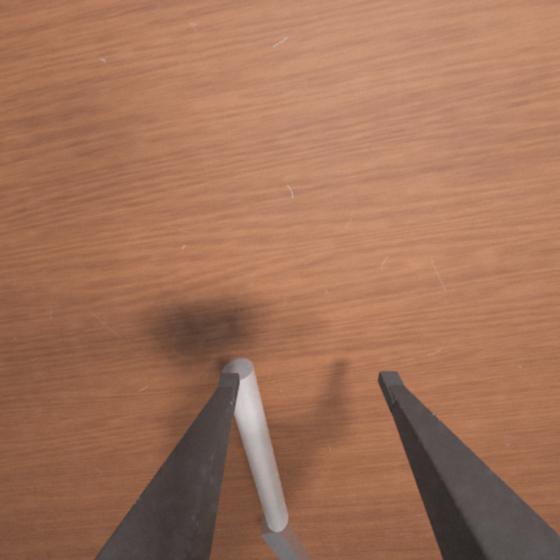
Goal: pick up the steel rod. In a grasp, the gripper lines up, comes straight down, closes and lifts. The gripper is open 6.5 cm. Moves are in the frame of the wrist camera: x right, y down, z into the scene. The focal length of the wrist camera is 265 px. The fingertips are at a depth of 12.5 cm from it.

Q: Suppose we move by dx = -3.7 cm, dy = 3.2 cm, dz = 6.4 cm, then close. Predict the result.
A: It swings in the fingers, since they grip too far from its center of mass.

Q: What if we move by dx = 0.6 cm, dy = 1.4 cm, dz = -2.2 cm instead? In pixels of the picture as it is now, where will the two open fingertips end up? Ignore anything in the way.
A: [247, 435] and [415, 434]

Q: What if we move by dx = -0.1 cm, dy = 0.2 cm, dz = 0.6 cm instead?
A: [240, 378] and [372, 377]

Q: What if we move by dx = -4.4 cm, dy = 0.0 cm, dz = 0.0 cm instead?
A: [146, 377] and [283, 376]

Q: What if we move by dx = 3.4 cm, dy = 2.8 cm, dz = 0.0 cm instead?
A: [312, 436] and [451, 435]
